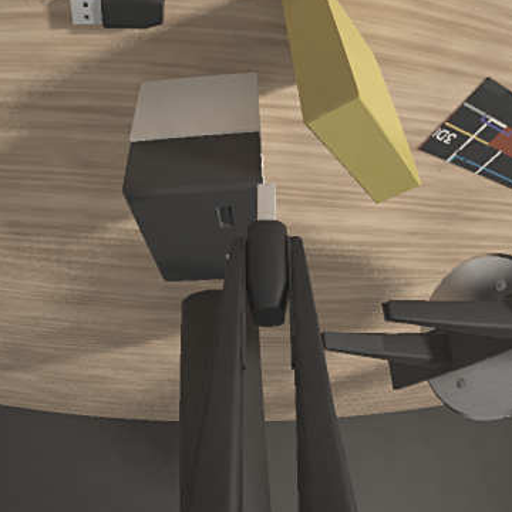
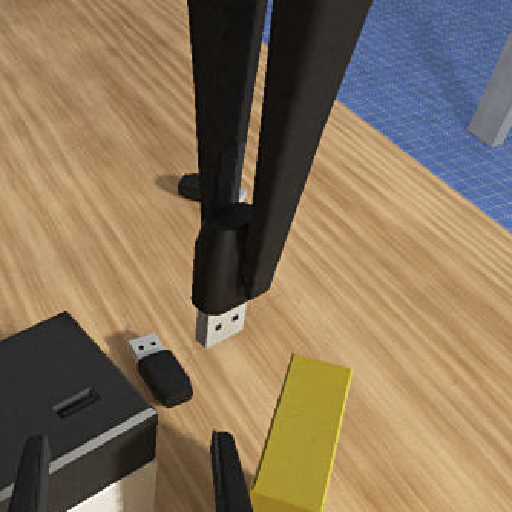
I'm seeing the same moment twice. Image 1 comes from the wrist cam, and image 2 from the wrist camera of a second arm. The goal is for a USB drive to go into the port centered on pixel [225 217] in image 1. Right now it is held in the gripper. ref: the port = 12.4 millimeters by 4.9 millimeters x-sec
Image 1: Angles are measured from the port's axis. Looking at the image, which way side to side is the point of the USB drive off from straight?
Right
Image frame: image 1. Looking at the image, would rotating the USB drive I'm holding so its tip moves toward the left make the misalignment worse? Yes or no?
No
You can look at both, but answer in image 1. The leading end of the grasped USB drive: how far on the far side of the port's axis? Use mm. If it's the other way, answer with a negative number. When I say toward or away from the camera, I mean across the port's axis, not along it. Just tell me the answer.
-35
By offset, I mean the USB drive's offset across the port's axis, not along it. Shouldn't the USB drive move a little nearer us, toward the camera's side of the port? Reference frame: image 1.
No
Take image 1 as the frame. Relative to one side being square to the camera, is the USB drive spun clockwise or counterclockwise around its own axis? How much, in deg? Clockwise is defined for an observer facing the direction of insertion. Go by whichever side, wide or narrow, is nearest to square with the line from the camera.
counterclockwise, 2°
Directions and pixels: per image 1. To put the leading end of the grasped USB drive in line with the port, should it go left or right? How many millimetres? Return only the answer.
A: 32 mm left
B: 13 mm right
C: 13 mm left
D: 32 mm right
C
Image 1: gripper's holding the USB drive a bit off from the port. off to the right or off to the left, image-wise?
to the right
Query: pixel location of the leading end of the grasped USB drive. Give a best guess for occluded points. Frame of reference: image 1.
(267, 197)
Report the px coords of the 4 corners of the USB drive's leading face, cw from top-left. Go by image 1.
(257, 183), (275, 182), (275, 210), (259, 210)
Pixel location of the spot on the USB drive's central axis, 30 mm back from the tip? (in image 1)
(268, 302)
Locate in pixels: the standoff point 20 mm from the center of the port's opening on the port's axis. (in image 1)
(226, 267)
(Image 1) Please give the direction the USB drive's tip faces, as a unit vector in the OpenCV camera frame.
[-0.01, -0.81, 0.59]
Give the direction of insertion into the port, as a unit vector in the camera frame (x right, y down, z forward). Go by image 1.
[-0.06, -0.81, 0.59]
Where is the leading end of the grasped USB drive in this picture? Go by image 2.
(218, 334)
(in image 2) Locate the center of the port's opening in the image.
(76, 402)
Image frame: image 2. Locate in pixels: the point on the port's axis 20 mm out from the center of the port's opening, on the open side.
(71, 351)
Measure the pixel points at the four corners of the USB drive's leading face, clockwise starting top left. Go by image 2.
(194, 339), (231, 320), (243, 329), (206, 349)
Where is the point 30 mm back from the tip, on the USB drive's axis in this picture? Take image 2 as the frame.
(230, 231)
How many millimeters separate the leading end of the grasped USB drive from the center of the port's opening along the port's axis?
18 mm
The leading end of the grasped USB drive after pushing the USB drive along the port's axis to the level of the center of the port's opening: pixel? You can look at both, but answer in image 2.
(211, 381)
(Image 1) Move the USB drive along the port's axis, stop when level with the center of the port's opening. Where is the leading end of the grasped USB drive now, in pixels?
(263, 147)
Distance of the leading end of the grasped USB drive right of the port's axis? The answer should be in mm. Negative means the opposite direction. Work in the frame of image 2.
36
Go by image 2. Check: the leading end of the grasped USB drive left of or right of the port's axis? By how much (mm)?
right, 36 mm
